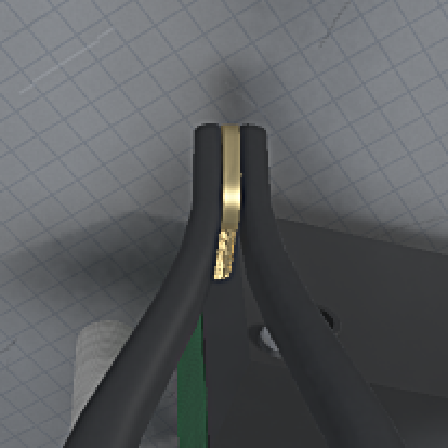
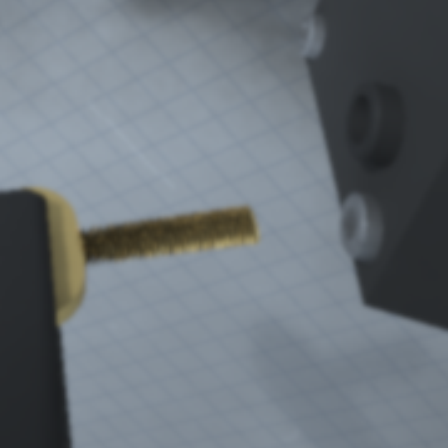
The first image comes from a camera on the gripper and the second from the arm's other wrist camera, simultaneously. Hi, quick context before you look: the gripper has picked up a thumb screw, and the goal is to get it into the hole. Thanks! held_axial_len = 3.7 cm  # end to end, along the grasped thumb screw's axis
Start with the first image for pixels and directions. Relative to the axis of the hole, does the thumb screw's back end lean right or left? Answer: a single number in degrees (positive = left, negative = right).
6
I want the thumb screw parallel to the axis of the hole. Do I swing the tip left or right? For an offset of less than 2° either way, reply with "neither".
Left
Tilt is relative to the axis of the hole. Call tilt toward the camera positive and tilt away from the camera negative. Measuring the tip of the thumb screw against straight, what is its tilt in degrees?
-21°
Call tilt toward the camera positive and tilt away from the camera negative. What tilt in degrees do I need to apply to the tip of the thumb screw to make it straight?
+21°
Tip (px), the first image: (218, 268)
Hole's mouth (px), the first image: (320, 319)
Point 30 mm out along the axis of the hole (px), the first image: (375, 204)
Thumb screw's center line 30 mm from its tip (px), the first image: (228, 176)
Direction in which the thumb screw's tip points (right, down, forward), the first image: [-0.04, 0.70, 0.71]
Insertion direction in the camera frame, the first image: [-0.28, 0.85, 0.45]
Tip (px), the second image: (253, 224)
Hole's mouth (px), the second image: (359, 119)
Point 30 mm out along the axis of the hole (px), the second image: (104, 52)
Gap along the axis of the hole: 5 mm
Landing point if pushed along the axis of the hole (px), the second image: (295, 236)
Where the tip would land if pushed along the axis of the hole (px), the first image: (210, 288)
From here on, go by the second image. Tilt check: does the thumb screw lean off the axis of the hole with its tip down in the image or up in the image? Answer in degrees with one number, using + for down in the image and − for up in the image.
-22
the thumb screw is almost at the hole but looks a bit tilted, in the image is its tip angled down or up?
its tip is angled up.
